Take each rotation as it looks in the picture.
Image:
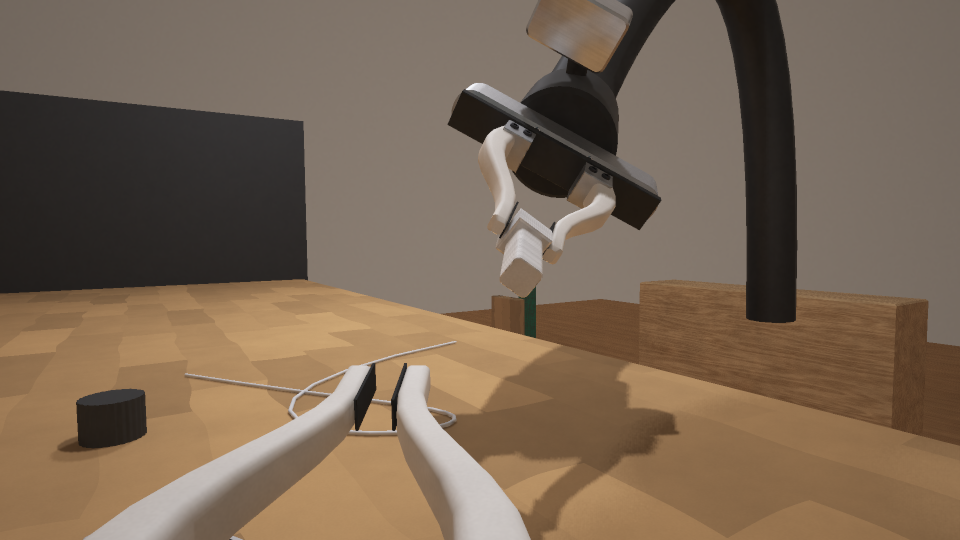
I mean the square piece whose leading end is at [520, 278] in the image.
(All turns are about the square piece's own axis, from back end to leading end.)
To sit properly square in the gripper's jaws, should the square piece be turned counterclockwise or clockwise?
counterclockwise
